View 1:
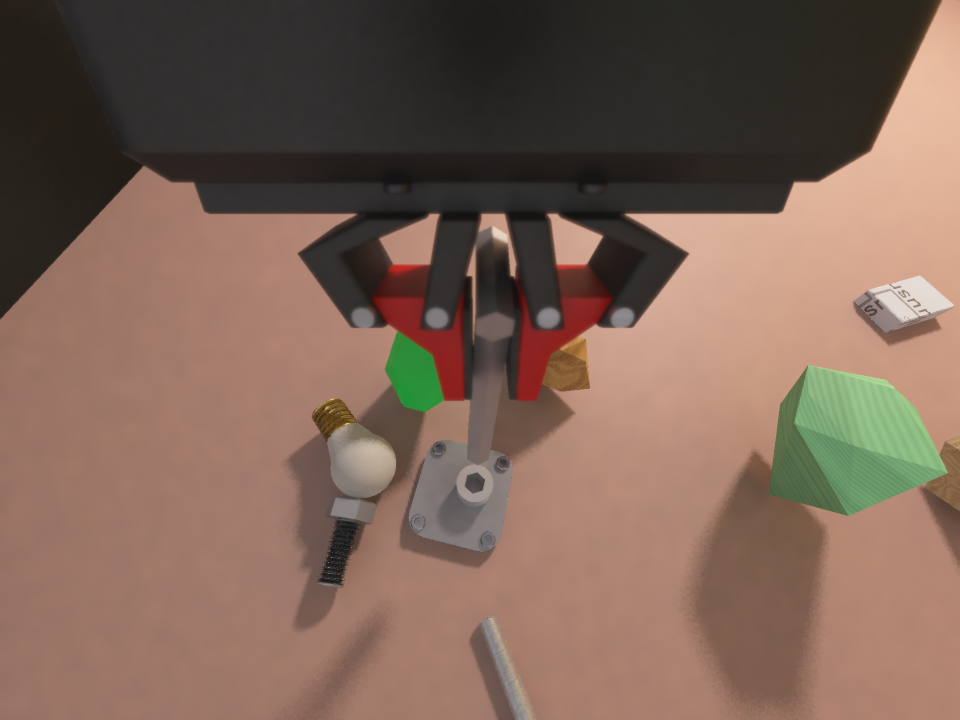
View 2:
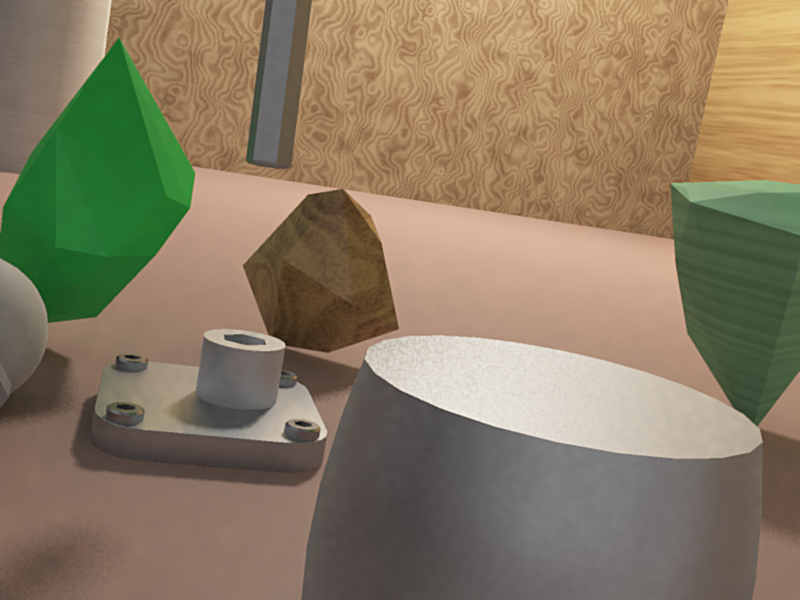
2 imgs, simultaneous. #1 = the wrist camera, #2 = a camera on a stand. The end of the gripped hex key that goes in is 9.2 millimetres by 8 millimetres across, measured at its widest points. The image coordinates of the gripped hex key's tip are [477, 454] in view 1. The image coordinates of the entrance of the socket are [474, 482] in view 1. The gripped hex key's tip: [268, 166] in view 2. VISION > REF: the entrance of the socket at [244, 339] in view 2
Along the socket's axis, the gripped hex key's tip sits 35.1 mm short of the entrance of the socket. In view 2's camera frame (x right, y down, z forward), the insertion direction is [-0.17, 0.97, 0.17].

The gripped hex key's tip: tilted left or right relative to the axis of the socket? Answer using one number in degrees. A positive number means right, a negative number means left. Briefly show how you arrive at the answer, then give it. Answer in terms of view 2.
Tip at [268, 166]
30 mm back along its center line: [286, 15]
If it were straight, that would be at [290, 12]
The difference has a component of 3.7 px left
At about 5.15 px/mm, that's 3.7 / 5.15 = 0.7 mm
Its rear end leans asin(0.7 / 30) = 1° that way, so its tip points right
Final answer: +1
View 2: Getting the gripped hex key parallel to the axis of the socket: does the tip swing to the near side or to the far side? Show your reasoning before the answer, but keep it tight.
If it were straight, the gripped hex key would be seen about 87° from end-on
It's seen about 95° from end-on
Its rear end leans 95 - 87 = 8° to the far side, so its tip points to the near side
Final answer: Far side
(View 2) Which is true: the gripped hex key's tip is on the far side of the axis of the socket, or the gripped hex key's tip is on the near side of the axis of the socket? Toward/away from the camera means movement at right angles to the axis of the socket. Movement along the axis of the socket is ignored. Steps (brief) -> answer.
View 2: tip at [268, 166], socket at [244, 339]
View 1: tip at [477, 454], socket at [474, 482]
Let g be the gap along the axis, d the offset away from view 2's camera, and s the offset to the right in view 2
s ≈ -0.5 mm
In view 2 it looks 34.9 mm out along the axis: 0.97 g + 0.23 d = 34.9
In view 1 it looks 10.3 mm out along the axis: 0.21 g + 0.95 d - 0.24 s = 10.3
Solving: g = 35.3 mm, d = 2.9 mm
Final answer: Far side
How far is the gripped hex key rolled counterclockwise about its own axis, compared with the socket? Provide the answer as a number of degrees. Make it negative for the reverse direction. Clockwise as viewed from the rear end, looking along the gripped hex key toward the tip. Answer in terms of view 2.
+13
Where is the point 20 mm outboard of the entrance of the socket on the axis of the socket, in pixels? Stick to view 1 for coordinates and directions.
[475, 472]
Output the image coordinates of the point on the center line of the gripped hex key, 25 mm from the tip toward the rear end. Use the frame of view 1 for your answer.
[481, 421]
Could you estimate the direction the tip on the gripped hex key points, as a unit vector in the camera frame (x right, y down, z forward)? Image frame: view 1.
[-0.05, 0.61, 0.79]
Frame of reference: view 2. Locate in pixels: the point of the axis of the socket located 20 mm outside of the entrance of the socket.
[259, 242]
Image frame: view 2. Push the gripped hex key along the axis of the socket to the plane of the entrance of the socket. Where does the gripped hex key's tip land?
[242, 336]
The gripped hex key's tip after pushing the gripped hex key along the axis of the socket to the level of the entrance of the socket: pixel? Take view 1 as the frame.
[475, 476]
